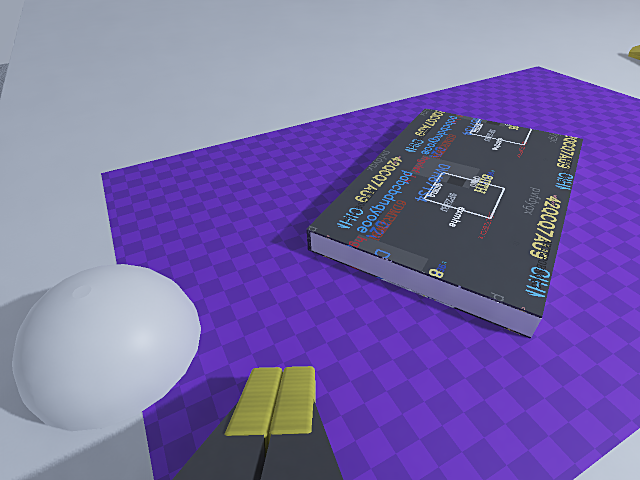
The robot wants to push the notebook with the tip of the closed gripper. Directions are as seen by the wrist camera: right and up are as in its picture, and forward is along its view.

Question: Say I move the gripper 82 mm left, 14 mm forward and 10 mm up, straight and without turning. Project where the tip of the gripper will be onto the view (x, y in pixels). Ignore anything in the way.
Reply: (49, 339)

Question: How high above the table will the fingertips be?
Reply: 8 mm

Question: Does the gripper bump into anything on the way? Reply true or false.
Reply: true
